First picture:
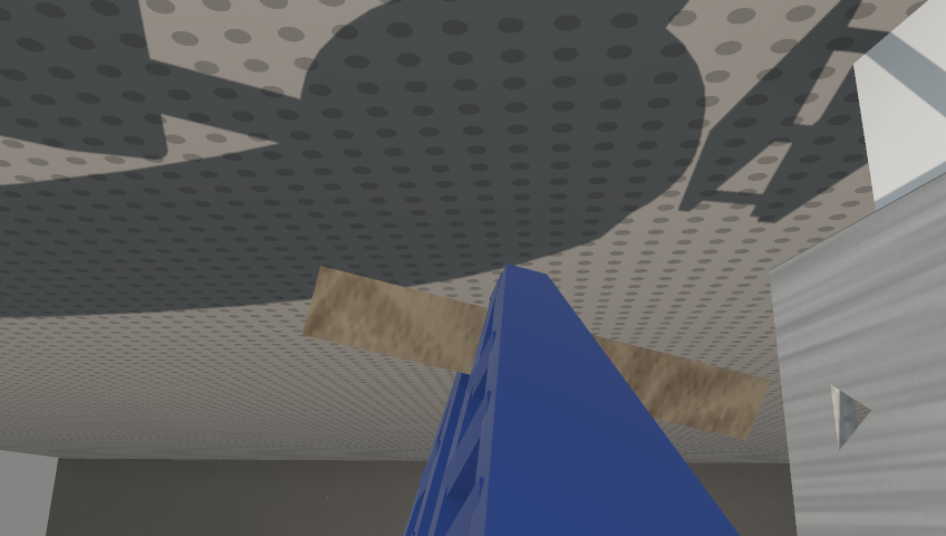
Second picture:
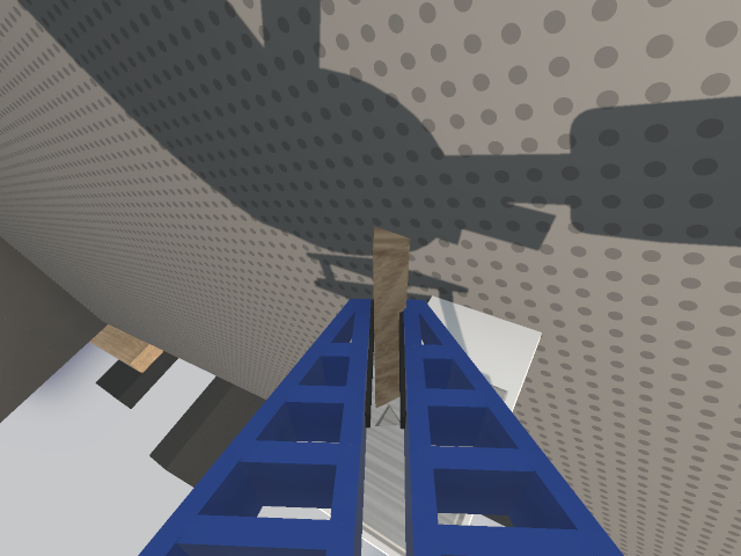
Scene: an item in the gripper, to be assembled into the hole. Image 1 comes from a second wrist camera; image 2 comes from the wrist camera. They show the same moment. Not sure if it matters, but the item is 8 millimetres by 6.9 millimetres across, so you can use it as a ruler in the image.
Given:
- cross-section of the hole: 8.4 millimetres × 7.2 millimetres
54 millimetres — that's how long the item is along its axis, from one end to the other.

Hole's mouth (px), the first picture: (846, 414)
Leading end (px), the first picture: (749, 402)
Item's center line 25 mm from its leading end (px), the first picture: (558, 355)
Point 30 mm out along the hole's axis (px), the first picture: (615, 406)
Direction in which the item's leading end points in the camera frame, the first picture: [0.95, 0.25, 0.17]
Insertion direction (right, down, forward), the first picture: [0.98, 0.06, 0.16]
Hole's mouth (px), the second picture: (388, 417)
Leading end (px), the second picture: (384, 395)
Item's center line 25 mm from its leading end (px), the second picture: (384, 337)
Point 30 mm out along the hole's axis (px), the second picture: (371, 368)
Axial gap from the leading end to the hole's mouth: 1.28 cm
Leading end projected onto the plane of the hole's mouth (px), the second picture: (390, 414)
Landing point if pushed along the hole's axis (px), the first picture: (845, 406)
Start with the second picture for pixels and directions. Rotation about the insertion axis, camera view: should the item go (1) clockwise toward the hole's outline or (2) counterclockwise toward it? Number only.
1
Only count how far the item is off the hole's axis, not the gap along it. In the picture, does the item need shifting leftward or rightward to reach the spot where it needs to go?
It needs shifting leftward.
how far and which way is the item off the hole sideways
0.8 mm right
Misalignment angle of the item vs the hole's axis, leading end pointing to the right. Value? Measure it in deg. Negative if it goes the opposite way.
-10
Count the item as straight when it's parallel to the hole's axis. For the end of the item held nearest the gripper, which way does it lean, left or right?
right
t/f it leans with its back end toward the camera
false
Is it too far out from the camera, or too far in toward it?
Too far out from the camera, 0.7 mm.
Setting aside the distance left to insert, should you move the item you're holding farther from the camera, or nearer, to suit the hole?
Nearer
